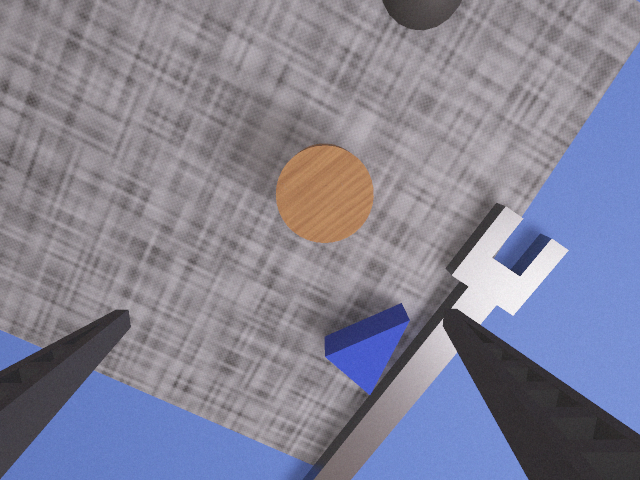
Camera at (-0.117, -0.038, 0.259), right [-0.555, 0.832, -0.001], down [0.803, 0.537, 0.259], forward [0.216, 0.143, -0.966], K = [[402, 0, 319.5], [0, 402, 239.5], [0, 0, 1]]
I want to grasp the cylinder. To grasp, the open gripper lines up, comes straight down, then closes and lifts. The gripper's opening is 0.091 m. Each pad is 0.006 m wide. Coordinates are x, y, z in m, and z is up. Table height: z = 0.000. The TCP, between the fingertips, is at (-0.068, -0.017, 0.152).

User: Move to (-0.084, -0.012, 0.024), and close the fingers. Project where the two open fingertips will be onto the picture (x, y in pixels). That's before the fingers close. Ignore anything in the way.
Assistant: (249, 206) and (403, 205)

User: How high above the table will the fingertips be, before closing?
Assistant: 0.024 m

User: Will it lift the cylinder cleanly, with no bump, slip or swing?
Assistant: Yes.

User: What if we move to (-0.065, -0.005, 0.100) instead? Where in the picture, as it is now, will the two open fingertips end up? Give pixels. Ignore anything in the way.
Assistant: (208, 282) and (424, 281)

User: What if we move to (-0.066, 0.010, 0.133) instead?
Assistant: (224, 336) and (486, 335)
